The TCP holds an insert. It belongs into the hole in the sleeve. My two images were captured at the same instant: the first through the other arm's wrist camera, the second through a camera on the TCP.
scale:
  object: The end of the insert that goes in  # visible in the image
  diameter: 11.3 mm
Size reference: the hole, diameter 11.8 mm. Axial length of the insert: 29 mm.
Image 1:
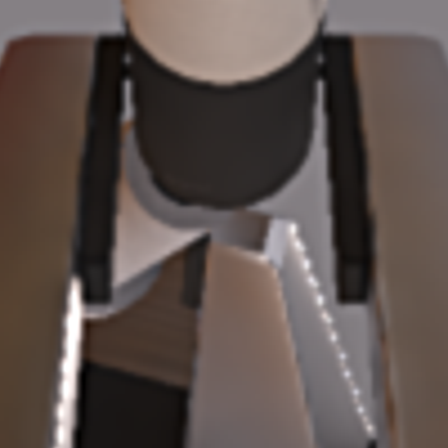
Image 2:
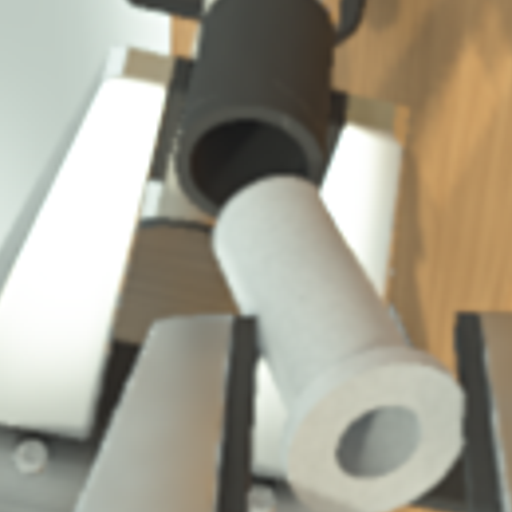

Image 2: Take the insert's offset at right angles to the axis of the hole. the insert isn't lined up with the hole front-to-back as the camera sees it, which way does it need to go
forward, toward the camera
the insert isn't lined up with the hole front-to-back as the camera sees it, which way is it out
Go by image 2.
back, away from the camera
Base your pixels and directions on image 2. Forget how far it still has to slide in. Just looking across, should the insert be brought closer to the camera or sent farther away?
closer
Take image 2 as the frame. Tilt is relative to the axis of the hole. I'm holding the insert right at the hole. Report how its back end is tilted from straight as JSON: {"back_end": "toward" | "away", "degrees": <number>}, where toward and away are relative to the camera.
{"back_end": "toward", "degrees": 5.5}
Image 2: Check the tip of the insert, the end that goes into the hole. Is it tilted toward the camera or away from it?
Away from it
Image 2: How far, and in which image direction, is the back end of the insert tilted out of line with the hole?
21.2° to the right
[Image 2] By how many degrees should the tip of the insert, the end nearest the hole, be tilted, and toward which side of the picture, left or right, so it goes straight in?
21.2° to the right
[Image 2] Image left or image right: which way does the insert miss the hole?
Image right
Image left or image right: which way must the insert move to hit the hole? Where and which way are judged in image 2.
Image left
